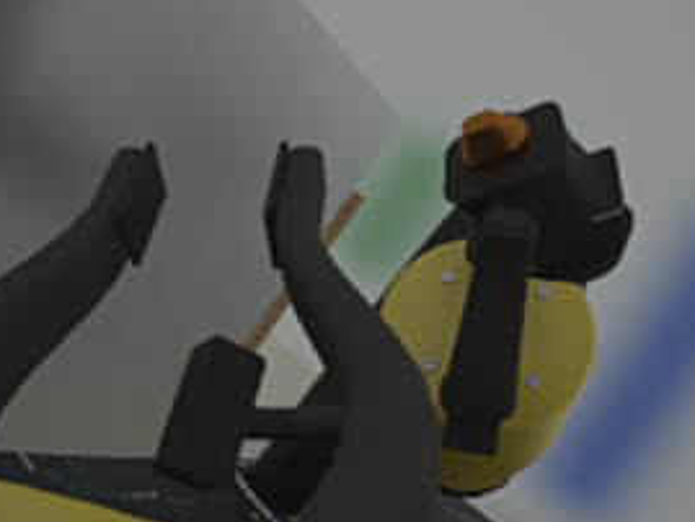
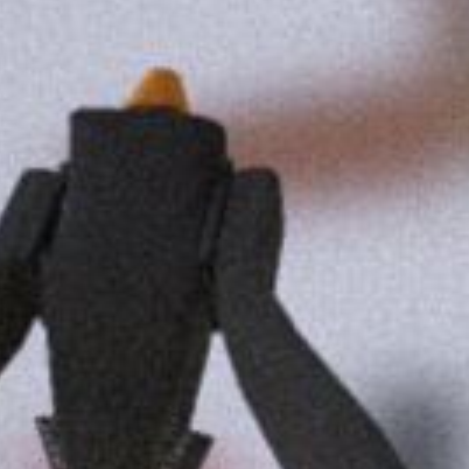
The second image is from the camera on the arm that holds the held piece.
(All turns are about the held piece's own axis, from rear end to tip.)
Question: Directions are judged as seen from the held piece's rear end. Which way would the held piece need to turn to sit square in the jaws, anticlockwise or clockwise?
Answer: Anticlockwise
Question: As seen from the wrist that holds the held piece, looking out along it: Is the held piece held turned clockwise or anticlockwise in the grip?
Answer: Clockwise
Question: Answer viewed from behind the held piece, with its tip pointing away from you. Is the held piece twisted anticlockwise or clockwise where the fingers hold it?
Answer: Clockwise
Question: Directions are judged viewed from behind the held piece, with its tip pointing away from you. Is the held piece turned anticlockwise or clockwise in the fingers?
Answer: Clockwise
